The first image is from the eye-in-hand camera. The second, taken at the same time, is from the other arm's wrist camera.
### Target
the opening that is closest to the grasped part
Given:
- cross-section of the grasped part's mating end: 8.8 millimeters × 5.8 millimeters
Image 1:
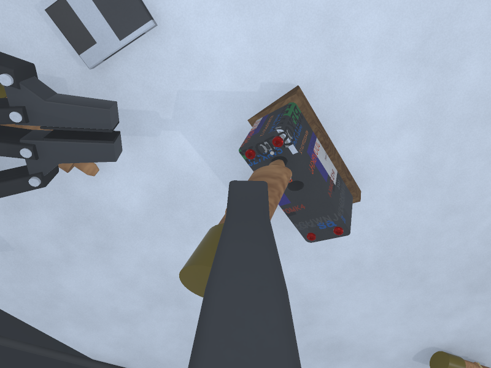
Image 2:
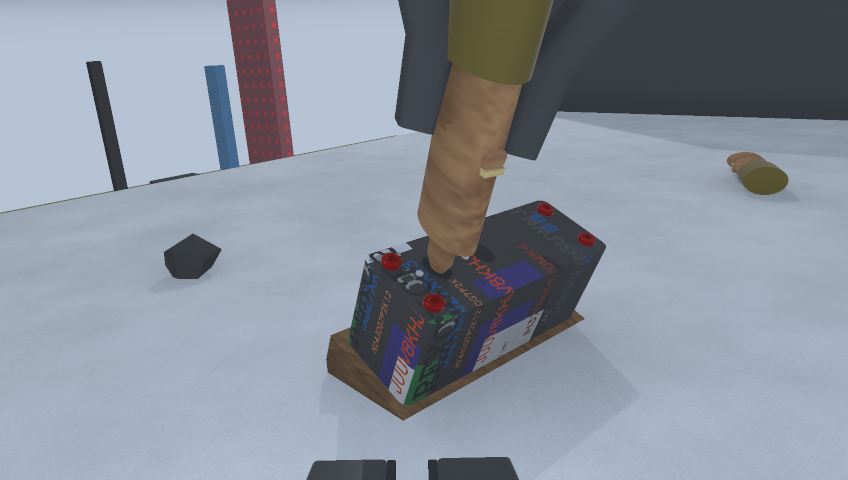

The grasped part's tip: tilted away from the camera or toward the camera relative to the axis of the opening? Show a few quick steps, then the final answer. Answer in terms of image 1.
Tip at (278, 162)
10 mm back along its center line: (272, 173)
If it were straight, that would be at (273, 174)
The difference has a component of 0.9 px toward the camera
At about 1.61 px/mm, that's 0.9 / 1.61 = 0.6 mm
Its rear end leans asin(0.6 / 10) = 3° that way, so its tip points away from the camera
Answer: away

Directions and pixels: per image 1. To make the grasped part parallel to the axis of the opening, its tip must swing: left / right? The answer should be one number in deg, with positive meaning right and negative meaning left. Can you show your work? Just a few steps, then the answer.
Tip at (278, 162)
10 mm back along its center line: (272, 173)
If it were straight, that would be at (273, 174)
The difference has a component of 1.7 px left
At about 2.1 px/mm, that's 1.7 / 2.1 = 0.8 mm
Its rear end leans asin(0.8 / 10) = 5° that way, so its tip points right
Answer: -5

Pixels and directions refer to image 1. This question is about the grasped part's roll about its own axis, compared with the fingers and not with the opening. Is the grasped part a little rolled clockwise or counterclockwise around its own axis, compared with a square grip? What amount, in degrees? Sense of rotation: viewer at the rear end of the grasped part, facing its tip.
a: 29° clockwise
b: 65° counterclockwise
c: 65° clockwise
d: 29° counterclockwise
d
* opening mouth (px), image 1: (278, 162)
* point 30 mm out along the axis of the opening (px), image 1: (262, 202)
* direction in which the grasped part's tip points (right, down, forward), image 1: [0.37, -0.54, 0.76]
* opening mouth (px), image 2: (437, 267)
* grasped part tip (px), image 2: (437, 266)
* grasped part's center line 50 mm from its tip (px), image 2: (478, 88)
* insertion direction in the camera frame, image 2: [-0.22, 0.79, 0.57]
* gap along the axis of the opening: 0.3 mm
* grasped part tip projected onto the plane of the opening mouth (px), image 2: (437, 267)
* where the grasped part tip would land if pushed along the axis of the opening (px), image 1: (278, 162)
